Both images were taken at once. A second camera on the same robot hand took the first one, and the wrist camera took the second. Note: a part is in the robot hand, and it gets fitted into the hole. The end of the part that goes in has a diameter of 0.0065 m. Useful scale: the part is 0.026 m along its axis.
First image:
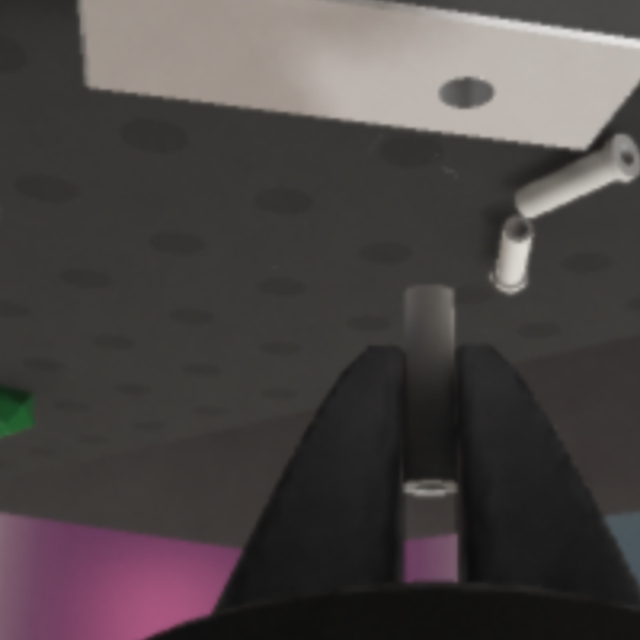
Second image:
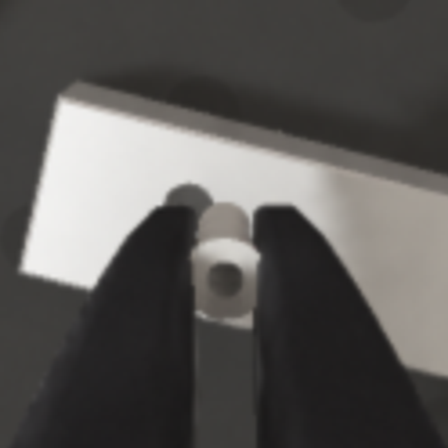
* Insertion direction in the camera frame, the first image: [0.00, -0.96, 0.27]
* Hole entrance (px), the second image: [188, 209]
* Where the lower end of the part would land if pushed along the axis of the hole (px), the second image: [224, 187]
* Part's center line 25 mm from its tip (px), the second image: [225, 276]
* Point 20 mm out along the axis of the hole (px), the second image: [184, 238]
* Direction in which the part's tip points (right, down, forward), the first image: [0.00, -0.96, 0.27]
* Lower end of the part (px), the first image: [428, 293]
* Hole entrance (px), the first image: [466, 93]
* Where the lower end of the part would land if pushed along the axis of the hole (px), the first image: [427, 106]
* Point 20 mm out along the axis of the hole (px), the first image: [468, 226]
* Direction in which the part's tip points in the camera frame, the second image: [0.01, -0.25, 0.97]
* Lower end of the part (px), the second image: [224, 227]
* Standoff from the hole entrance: 28.2 mm
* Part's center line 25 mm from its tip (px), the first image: [430, 477]

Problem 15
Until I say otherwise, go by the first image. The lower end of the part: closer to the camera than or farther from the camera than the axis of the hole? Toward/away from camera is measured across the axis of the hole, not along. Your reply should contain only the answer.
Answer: Farther

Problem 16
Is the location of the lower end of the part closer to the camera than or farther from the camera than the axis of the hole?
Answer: Farther

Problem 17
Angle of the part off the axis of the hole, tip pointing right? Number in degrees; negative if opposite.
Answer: 0

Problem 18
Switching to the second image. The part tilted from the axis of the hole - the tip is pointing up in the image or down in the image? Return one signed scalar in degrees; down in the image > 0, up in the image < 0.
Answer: 0

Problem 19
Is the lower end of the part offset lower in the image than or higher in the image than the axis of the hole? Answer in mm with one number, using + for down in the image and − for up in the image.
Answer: -3.2

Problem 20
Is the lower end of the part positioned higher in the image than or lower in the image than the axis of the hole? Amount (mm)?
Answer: Higher, 3.2 mm
